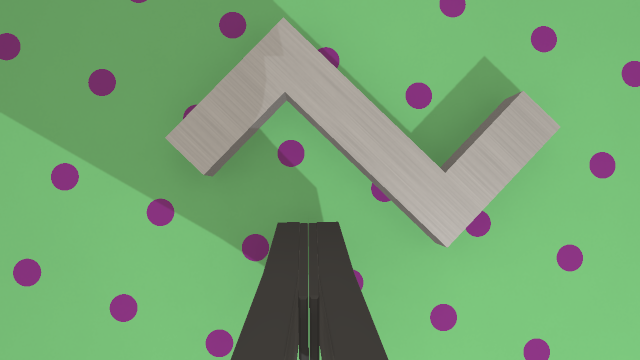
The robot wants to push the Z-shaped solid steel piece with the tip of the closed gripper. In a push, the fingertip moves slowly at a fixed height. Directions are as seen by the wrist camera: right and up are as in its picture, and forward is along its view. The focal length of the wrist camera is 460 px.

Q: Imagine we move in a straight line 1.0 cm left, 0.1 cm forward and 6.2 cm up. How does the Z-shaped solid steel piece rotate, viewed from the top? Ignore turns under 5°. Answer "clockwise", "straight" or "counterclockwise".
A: clockwise

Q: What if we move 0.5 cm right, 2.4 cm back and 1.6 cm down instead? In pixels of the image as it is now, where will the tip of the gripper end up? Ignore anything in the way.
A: (328, 336)
